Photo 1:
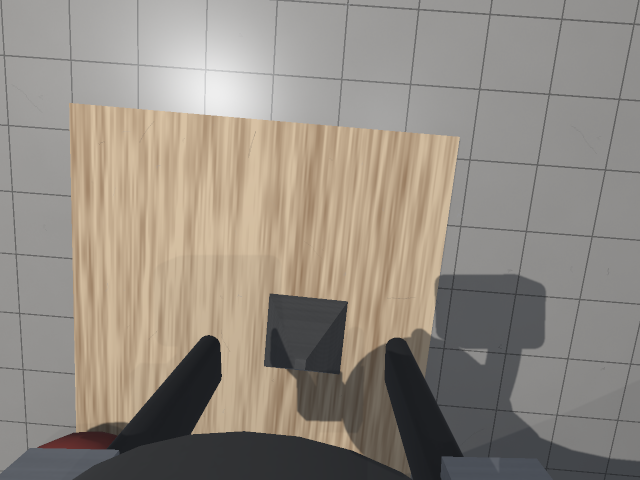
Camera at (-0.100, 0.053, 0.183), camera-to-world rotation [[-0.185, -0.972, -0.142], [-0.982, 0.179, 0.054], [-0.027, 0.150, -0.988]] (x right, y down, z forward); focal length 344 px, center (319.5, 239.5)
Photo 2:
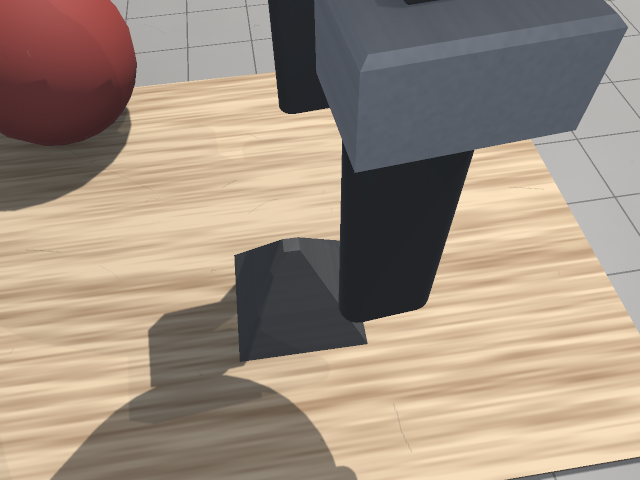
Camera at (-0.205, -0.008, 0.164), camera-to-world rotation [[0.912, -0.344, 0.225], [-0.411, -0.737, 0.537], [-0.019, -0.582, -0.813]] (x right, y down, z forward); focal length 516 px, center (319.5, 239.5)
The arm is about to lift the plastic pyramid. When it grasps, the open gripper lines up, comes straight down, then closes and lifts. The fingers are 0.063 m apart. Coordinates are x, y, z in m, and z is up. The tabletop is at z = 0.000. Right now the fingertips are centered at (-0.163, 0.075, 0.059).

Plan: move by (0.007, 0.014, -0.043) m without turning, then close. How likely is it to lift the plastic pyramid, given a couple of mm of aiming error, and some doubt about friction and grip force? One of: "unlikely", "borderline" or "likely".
unlikely

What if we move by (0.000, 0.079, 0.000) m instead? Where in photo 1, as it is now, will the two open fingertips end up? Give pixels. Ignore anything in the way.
(29, 392) and (185, 395)

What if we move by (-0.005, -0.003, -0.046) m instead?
(256, 325) and (378, 326)

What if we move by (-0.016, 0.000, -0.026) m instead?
(245, 365) and (381, 367)

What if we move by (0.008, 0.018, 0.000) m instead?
(172, 349) and (335, 351)

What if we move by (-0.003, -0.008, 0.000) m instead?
(242, 365) and (406, 367)

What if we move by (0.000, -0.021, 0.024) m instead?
(262, 388) and (466, 391)
